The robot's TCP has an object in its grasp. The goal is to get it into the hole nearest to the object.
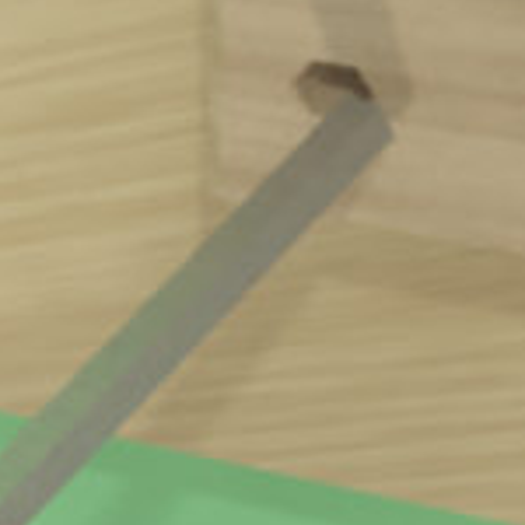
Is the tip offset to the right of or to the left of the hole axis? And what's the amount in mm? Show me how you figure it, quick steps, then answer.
Tip at [364, 122], hole at [332, 94]
Gap along the axis ≈ 2.0 mm
Pushed straight in, it lands at [373, 103]
Its miss has a component of 41.0 px to the right
Scale that way ≈ 16.09 px/mm
Offset = 41.0 / 16.09 = 2.5 mm
Final answer: Right, 2.5 mm

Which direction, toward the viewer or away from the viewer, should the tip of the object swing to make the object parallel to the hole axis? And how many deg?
Away, 4°

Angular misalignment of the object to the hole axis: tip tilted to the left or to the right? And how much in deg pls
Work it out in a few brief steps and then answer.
Tip at [364, 122]
30 mm back along its center line: [92, 406]
If it were straight, that would be at [217, 445]
The difference has a component of 130.2 px to the left
At about 17.63 px/mm, that's 130.2 / 17.63 = 7.4 mm
Its rear end leans asin(7.4 / 30) = 14° that way, so its tip points to the right
Final answer: Right, 14°
